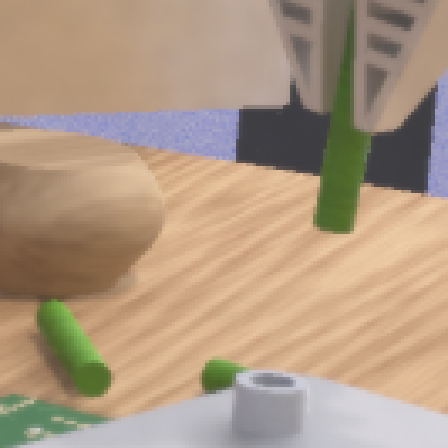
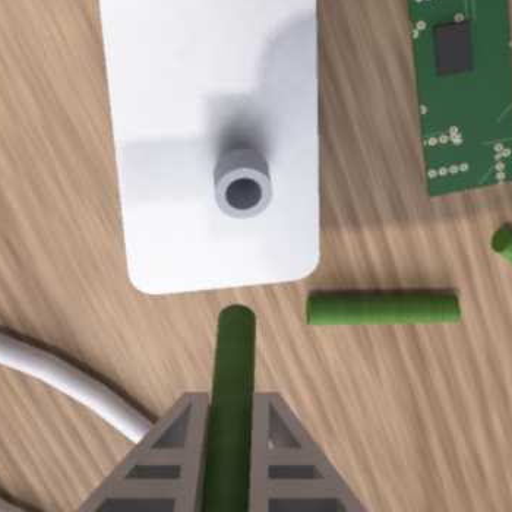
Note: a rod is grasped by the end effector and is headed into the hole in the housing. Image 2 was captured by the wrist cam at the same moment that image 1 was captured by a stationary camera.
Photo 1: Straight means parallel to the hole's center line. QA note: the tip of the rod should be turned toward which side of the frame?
Right
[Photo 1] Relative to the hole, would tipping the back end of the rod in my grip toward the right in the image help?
No
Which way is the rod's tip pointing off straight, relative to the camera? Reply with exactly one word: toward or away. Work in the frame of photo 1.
away
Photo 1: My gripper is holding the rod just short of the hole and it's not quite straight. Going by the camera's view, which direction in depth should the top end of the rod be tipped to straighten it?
Away from the camera
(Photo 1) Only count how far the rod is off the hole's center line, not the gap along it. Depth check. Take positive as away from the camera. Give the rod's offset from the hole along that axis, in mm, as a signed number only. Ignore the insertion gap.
+4
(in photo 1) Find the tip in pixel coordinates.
(332, 226)
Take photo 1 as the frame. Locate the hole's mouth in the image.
(272, 380)
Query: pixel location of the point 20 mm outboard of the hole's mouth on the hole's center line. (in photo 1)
(285, 243)
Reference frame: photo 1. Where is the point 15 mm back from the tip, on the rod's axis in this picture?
(351, 124)
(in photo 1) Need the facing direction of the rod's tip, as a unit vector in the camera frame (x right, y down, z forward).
[-0.15, 0.91, 0.38]
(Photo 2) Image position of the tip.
(237, 319)
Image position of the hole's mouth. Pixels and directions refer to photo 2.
(243, 193)
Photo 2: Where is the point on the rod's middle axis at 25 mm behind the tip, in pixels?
(227, 478)
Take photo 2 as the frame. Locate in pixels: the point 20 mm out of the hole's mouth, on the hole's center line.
(252, 271)
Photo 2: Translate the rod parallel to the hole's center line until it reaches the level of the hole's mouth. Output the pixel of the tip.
(230, 228)
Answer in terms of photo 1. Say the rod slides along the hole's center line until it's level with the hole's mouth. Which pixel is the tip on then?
(318, 377)
